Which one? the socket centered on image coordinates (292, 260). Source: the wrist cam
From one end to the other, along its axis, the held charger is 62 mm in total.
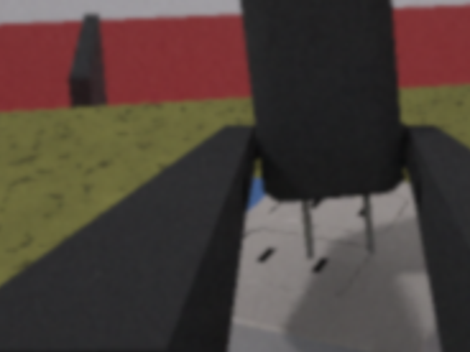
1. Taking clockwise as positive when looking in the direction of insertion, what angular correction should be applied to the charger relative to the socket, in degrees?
21°

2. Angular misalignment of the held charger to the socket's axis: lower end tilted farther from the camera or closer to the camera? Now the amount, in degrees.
Closer, 5°

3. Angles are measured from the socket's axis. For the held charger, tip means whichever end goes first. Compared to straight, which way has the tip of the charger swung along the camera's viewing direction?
Toward the camera

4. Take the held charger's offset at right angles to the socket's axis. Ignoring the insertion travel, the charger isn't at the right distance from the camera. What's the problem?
It's too close to the camera.

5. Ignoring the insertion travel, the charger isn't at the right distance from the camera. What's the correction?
Move it farther from the camera.

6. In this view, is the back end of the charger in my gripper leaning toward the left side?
Yes

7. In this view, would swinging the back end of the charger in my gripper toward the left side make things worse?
Yes

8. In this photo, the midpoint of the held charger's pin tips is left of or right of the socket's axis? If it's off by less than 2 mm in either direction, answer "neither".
Right
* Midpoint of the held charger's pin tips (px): [340, 251]
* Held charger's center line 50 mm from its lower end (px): [318, 16]
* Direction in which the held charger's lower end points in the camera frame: [0.10, 0.96, 0.25]
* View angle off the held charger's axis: 67°
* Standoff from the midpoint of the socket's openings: 4.2 mm
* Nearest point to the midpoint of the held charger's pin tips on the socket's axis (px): [292, 242]
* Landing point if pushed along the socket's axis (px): [340, 269]
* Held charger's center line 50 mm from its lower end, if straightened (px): [343, 18]
